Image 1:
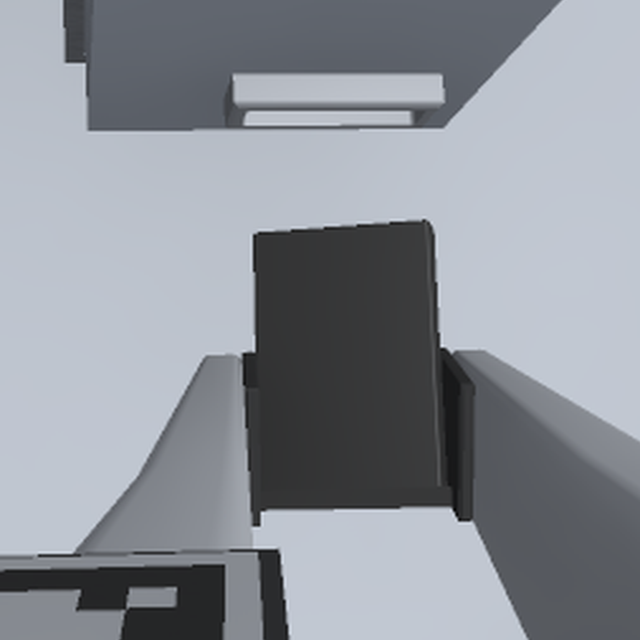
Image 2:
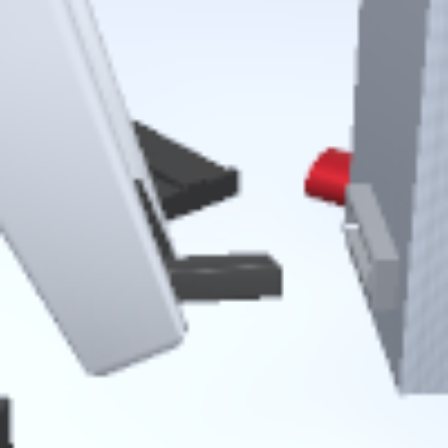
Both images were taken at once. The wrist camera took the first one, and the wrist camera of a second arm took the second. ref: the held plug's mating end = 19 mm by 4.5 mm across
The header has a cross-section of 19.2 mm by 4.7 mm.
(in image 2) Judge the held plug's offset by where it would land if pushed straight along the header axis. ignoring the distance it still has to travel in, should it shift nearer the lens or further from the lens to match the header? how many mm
nearer the lens, 0.9 mm

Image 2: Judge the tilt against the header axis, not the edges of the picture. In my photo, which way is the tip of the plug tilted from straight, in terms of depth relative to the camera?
Toward the camera

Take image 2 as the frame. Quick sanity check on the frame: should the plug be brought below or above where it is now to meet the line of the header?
Above

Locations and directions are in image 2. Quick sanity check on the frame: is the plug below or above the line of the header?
Below
